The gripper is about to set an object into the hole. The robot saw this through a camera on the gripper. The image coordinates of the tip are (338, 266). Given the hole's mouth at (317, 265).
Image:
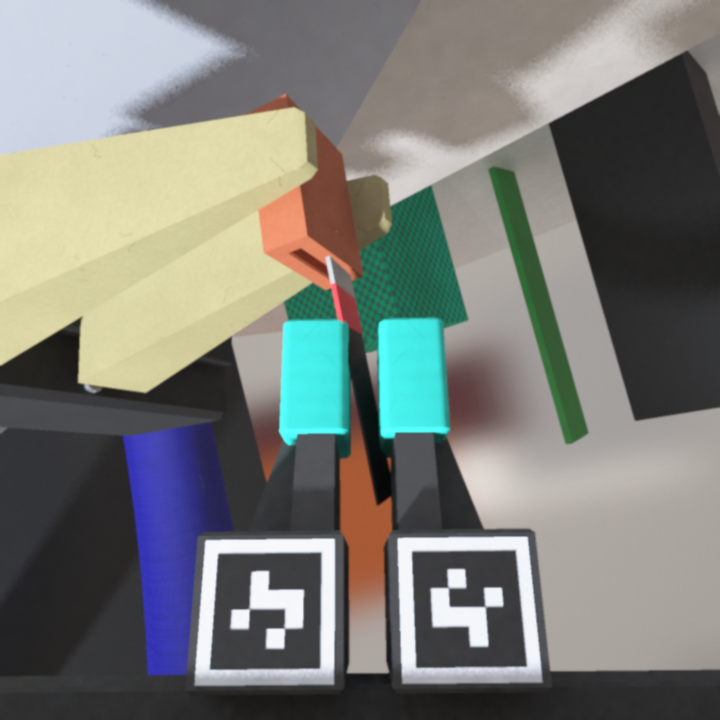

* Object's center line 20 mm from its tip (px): (365, 396)
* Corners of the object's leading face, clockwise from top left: (325, 256), (329, 255), (350, 274), (346, 275)
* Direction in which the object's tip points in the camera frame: [-0.20, -0.97, 0.14]
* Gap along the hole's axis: 2 mm
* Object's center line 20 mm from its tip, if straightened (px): (359, 394)
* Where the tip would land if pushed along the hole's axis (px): (336, 255)

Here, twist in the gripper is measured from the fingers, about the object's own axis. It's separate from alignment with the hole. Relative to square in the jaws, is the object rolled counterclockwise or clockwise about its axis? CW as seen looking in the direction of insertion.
Counterclockwise

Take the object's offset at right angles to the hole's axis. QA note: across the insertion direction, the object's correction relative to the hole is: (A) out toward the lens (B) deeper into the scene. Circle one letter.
B

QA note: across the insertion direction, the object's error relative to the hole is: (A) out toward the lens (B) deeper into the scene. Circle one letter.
A

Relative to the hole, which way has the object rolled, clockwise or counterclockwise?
Clockwise

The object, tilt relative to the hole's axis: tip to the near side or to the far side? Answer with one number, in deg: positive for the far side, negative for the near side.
-8

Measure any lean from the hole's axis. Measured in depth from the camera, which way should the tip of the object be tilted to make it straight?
Away from the camera

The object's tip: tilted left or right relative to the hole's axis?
Left

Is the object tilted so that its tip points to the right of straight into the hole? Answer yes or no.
no
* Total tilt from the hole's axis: 8°
